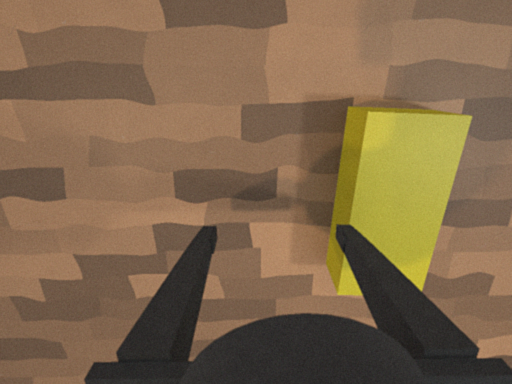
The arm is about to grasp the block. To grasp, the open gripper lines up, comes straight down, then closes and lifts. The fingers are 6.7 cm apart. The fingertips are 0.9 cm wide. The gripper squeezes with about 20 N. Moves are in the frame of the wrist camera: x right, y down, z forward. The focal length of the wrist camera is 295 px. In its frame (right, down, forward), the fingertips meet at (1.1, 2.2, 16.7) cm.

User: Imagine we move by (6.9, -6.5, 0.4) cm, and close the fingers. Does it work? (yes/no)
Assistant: yes

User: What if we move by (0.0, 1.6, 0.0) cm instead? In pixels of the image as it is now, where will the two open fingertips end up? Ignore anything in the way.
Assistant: (217, 261) and (335, 259)

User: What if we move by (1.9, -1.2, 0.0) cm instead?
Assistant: (249, 210) and (368, 208)

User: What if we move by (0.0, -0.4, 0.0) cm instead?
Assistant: (217, 225) and (336, 223)

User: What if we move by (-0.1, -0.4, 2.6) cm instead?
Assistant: (220, 220) and (323, 218)

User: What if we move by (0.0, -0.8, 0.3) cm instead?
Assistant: (217, 216) and (334, 215)

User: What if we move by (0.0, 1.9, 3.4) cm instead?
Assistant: (223, 253) and (322, 252)

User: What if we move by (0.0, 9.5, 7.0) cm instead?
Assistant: (228, 338) and (312, 338)
